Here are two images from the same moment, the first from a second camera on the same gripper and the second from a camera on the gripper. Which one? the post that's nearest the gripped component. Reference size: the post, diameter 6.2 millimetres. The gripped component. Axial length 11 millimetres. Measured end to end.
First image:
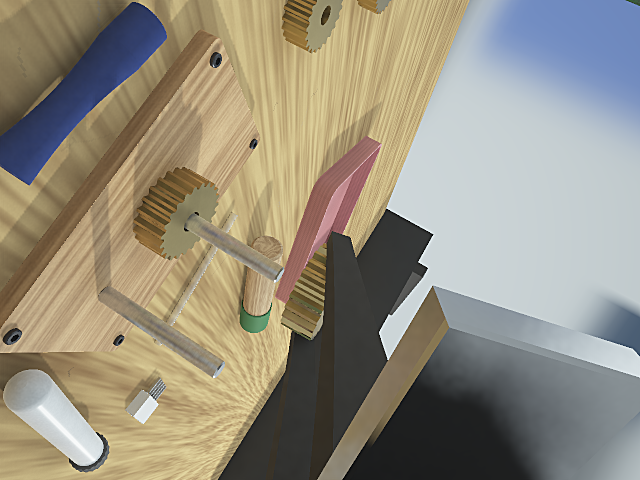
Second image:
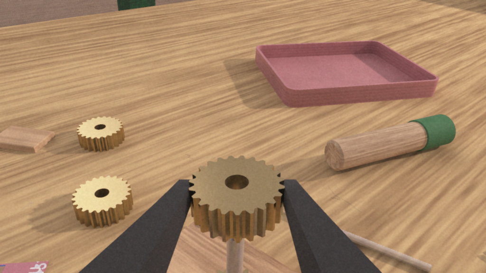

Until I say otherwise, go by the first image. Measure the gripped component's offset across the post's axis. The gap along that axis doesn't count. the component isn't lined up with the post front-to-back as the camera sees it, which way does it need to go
forward, toward the camera

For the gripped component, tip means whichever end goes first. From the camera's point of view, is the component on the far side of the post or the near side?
The far side

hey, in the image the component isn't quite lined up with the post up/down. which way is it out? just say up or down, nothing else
up

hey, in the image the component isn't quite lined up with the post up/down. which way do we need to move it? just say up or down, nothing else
down

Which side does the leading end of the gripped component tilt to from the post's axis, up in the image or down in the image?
down

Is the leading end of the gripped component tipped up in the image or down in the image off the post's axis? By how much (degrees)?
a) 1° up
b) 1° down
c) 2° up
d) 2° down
d
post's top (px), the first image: [280, 275]
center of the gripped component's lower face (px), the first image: [304, 283]
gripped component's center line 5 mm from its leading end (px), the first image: [316, 290]
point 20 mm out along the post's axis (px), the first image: [330, 306]
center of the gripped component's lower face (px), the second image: [237, 208]
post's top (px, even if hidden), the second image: [235, 233]
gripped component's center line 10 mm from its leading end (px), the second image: [236, 185]
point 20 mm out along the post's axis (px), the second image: [237, 188]
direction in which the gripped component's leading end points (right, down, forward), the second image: [0.00, 0.86, 0.50]
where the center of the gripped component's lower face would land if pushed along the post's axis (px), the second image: [236, 225]
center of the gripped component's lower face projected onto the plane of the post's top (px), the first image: [284, 271]

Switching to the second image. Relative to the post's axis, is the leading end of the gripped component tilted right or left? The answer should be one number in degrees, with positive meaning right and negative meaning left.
2

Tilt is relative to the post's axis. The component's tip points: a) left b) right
b
